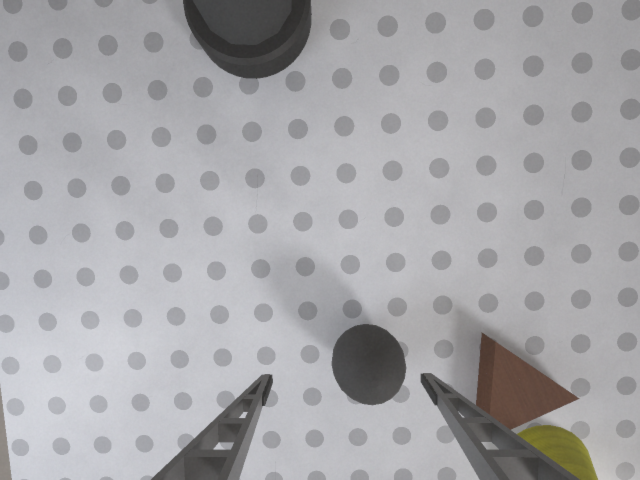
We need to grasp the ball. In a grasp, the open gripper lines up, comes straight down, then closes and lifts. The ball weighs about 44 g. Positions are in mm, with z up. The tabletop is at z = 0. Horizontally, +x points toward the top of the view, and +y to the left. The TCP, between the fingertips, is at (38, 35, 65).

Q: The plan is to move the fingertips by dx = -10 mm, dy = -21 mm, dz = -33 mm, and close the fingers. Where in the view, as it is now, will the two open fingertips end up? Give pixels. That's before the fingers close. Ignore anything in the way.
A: (313, 364) and (433, 363)

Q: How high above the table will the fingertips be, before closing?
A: 32 mm

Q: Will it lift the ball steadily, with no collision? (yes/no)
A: yes

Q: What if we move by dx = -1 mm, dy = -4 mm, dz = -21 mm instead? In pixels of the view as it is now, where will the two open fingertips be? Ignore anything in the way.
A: (285, 361) and (414, 360)

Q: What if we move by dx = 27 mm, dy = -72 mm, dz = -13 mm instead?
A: (394, 323) and (533, 321)

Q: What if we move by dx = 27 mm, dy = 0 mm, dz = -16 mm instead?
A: (277, 321) and (411, 320)
